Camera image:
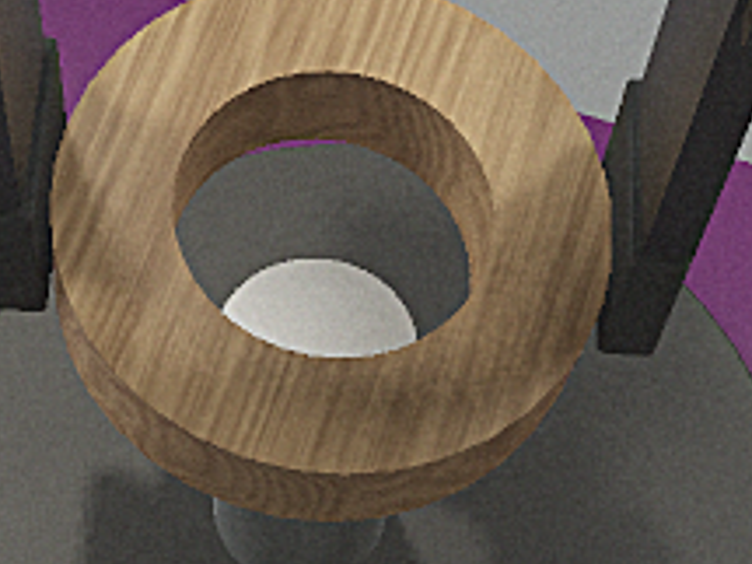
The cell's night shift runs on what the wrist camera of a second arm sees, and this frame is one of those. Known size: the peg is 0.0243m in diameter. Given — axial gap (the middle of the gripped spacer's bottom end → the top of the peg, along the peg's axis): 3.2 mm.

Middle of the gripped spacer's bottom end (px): (320, 272)
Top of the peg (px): (315, 347)
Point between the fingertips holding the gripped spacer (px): (326, 243)
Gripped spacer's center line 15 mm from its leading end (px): (334, 211)
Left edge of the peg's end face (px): (214, 337)
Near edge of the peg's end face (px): (306, 439)
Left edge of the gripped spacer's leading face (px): (56, 239)
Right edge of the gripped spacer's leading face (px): (582, 304)
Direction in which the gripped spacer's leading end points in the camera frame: [-0.07, 0.37, 0.93]
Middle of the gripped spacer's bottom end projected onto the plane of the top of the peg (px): (319, 285)
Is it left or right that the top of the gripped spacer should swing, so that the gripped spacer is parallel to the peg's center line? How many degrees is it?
Left, 3 deg
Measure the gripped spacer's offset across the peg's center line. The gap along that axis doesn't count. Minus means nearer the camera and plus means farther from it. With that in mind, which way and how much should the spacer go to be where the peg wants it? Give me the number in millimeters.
-8.4 mm
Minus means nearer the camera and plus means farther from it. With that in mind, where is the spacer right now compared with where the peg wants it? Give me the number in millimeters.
+8.4 mm
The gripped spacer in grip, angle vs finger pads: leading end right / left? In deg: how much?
Left, 3 deg
